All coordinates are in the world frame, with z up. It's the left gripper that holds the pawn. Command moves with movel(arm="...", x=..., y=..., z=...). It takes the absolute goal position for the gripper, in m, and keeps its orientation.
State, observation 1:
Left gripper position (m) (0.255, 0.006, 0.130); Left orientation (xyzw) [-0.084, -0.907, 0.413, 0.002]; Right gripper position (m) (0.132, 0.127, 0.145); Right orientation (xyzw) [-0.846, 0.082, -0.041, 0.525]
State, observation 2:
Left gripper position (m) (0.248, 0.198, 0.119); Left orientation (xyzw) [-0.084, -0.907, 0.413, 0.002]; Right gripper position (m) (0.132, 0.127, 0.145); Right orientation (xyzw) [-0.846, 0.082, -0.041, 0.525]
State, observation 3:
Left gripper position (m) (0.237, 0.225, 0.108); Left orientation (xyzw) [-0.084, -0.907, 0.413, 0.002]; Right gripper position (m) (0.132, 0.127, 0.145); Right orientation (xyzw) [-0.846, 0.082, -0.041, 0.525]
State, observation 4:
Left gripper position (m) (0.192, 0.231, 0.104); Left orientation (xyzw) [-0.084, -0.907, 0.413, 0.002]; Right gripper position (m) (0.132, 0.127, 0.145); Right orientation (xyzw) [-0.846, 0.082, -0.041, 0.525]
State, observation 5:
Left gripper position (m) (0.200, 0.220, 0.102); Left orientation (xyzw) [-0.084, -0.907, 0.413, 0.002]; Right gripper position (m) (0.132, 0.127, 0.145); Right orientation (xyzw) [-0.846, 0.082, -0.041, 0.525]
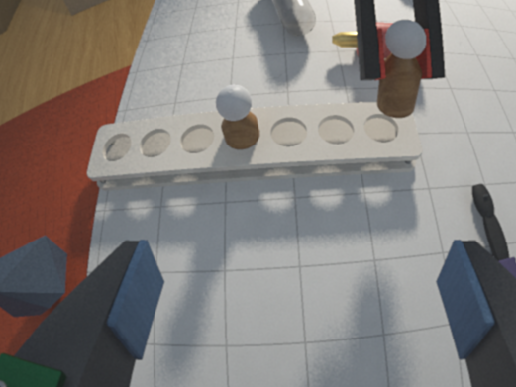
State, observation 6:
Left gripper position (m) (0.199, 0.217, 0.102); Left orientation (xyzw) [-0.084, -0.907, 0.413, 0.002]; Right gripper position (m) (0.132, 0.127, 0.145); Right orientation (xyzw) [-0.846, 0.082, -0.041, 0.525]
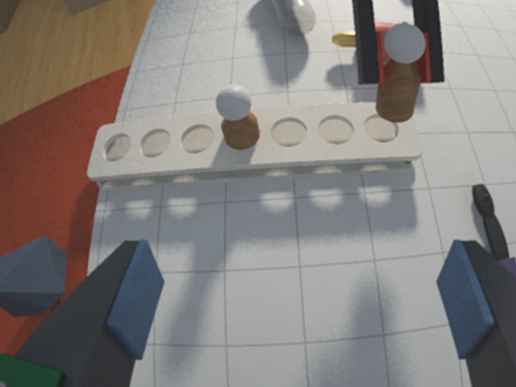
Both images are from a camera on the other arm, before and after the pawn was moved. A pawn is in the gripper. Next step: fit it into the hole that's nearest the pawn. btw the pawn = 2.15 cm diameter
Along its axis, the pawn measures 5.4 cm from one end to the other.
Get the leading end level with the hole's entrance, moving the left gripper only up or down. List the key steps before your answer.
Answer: Now at (0.199, 0.217, 0.102)
Move by (0.000, 0.000, -0.024)
x: 0.199 + 0.000 = 0.199
y: 0.217 + 0.000 = 0.217
z: 0.102 - 0.024 = 0.078
Answer: movel(arm="left", x=0.199, y=0.217, z=0.078)

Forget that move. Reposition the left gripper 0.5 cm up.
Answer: movel(arm="left", x=0.199, y=0.217, z=0.107)
